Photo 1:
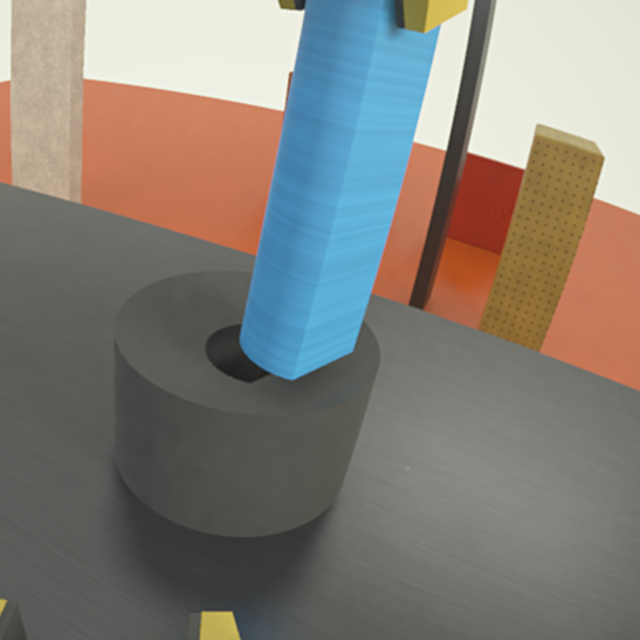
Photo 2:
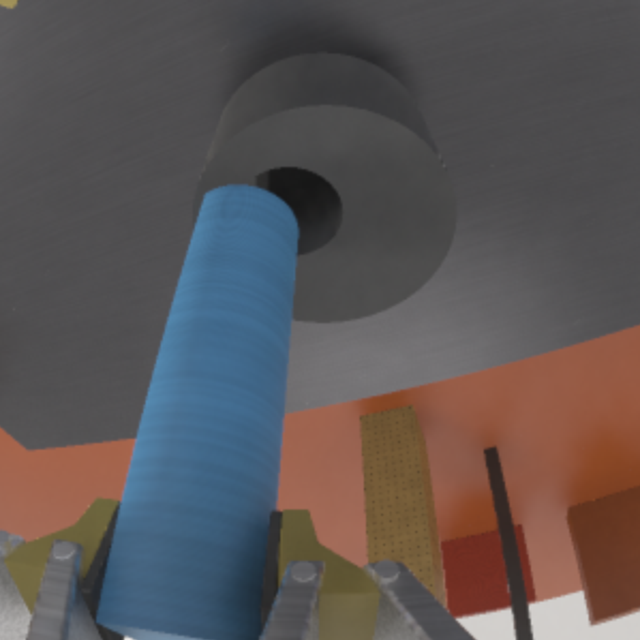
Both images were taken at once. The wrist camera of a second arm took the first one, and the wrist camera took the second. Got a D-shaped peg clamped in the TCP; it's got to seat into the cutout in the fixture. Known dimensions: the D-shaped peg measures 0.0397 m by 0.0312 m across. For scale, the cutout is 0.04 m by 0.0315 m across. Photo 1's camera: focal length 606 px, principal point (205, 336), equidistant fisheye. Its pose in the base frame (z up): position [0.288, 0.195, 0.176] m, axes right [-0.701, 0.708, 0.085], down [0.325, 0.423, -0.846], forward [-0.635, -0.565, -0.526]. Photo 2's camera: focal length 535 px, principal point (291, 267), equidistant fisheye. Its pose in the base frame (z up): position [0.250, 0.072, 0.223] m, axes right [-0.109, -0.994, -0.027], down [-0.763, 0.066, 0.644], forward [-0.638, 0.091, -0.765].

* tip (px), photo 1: (298, 348)
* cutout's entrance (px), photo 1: (260, 352)
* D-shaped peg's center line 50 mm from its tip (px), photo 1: (334, 206)
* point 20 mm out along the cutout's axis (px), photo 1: (268, 303)
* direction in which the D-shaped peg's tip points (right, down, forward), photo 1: [-0.15, 0.85, 0.51]
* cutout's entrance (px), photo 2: (289, 213)
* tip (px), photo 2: (242, 230)
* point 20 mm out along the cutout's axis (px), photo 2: (287, 246)
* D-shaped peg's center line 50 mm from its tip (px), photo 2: (221, 340)
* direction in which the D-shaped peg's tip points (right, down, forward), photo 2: [0.06, -0.68, 0.73]
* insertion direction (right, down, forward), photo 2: [0.03, -0.64, 0.76]
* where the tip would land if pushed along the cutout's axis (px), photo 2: (245, 213)
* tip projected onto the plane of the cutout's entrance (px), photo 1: (293, 374)

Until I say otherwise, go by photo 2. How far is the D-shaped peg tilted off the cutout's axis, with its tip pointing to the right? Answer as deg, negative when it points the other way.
1

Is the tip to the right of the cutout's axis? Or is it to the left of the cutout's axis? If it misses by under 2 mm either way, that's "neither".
left

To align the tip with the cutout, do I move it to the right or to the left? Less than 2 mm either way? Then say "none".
right

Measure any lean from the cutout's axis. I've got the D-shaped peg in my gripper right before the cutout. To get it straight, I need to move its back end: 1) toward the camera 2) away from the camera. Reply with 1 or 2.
1

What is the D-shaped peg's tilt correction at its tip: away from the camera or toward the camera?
The tip needs 3° away from the camera.

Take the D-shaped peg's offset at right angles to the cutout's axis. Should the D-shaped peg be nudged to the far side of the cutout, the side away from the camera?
No
